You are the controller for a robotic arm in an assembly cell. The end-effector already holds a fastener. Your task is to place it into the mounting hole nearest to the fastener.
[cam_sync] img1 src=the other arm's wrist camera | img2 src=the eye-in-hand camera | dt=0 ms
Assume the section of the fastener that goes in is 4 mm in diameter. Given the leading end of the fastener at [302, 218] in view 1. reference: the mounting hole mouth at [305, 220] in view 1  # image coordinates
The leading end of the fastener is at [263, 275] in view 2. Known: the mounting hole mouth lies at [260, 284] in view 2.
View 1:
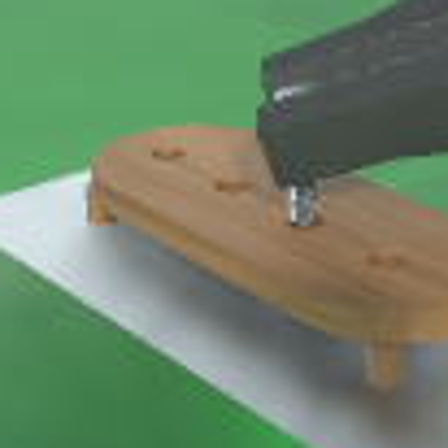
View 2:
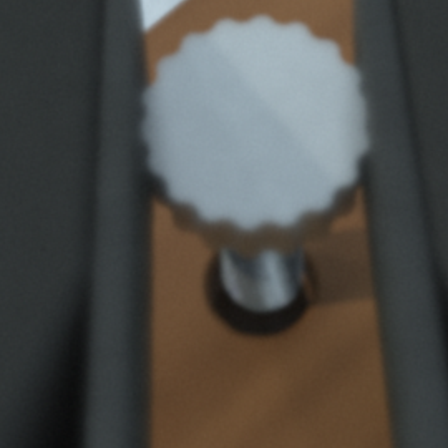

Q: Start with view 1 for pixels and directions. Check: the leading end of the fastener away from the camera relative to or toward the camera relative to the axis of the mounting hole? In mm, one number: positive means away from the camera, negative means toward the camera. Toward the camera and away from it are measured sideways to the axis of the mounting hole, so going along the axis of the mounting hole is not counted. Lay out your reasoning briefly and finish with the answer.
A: View 1: tip at [302, 218], mounting hole at [305, 220]
View 2: tip at [263, 275], mounting hole at [260, 284]
Let g be the gap along the axis, d the offset away from view 1's camera, and s the offset to the right in view 1
s ≈ -0.4 mm
In view 1 it looks 0.2 mm out along the axis: 0.91 g + 0.41 d = 0.2
In view 2 it looks 0.1 mm across the axis (right is positive): 1.0 d + 0.05 s = 0.1
Solving: g = 0.2 mm, d = 0.1 mm
Answer: +0.1
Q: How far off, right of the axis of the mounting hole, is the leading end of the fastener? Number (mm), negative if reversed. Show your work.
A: Tip at [302, 218], mounting hole at [305, 220]
Gap along the axis ≈ 0.2 mm
Pushed straight in, it lands at [302, 220]
Its miss has a component of 3.0 px left
Scale that way ≈ 6.91 px/mm
Offset = 3.0 / 6.91 = 0.4 mm
Answer: -0.4
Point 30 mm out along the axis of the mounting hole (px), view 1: [309, 22]
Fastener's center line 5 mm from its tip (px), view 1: [303, 187]
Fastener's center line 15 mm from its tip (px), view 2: [256, 157]
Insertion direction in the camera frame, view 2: [0.07, 0.50, 0.86]
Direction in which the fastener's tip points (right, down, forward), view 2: [0.09, 0.48, 0.87]
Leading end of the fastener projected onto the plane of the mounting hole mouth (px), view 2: [262, 276]
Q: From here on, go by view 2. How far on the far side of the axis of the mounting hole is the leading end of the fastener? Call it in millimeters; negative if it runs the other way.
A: +0.4
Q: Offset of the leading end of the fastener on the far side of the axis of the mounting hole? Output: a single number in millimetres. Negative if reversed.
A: +0.4
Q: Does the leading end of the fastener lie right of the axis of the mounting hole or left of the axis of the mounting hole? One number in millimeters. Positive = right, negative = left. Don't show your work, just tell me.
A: +0.1
